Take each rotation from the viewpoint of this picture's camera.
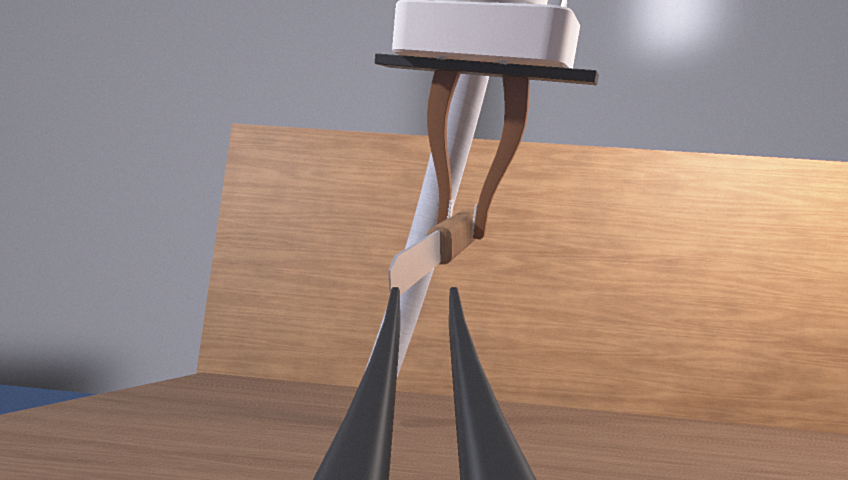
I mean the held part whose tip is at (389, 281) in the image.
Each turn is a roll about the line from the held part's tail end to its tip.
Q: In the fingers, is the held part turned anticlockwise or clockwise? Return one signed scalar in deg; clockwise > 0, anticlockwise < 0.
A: -9
